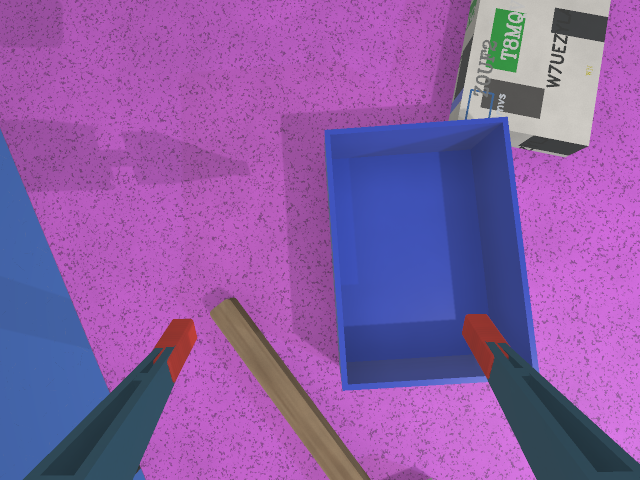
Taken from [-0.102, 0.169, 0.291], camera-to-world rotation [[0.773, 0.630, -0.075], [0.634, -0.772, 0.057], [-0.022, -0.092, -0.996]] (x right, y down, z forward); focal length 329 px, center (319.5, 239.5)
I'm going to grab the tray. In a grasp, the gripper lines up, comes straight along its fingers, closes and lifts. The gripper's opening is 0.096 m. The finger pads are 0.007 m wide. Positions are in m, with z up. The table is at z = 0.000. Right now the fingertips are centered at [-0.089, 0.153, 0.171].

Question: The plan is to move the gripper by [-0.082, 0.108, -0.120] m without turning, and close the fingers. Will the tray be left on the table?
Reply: Yes
